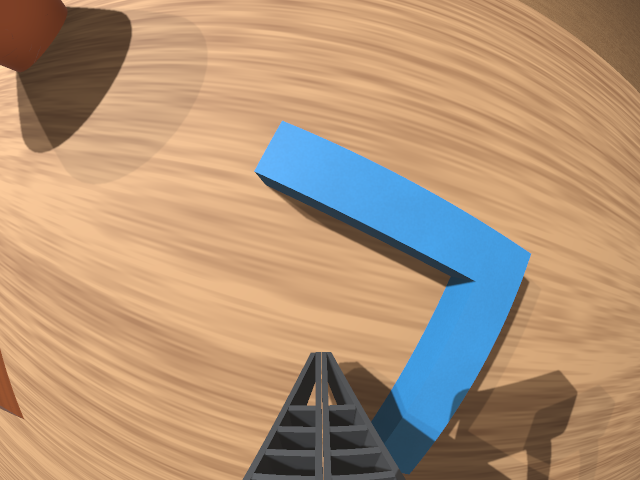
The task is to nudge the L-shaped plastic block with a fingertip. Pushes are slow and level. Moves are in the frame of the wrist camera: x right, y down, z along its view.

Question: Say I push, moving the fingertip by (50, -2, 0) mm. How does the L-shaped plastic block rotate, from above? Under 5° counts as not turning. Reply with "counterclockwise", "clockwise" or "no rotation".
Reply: counterclockwise
